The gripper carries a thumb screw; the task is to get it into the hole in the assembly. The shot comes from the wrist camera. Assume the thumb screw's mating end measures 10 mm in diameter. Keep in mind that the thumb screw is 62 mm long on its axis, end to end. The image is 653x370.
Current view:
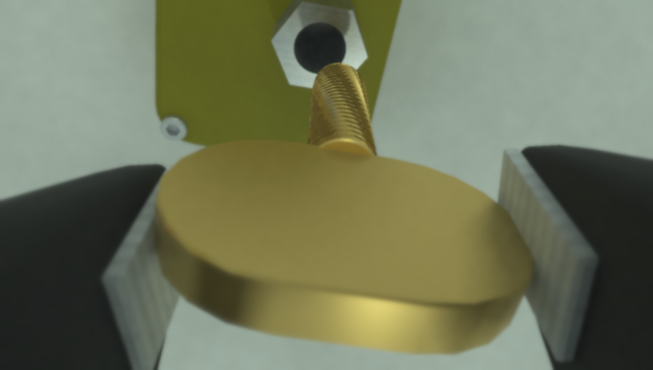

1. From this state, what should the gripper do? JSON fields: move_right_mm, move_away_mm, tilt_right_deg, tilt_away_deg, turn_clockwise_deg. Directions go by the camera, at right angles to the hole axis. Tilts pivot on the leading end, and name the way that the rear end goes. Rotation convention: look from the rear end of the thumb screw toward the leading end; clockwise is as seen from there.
{"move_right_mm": -3.3, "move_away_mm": -2.7, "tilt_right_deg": 1, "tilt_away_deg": 4, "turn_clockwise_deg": 0}
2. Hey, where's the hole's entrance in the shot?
x=319, y=48
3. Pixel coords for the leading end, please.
x=338, y=87
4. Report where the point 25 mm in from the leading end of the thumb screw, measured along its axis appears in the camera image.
x=340, y=141
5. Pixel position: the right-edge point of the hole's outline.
x=346, y=47
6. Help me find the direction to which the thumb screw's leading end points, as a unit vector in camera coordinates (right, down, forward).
[0.00, -0.49, 0.87]
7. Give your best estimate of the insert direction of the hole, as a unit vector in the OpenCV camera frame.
[-0.02, -0.54, 0.84]
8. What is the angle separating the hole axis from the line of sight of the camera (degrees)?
18
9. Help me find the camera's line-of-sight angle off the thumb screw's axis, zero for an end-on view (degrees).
19
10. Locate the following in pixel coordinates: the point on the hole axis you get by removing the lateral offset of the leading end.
x=320, y=74
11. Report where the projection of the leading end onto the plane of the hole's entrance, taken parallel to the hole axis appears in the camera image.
x=336, y=60
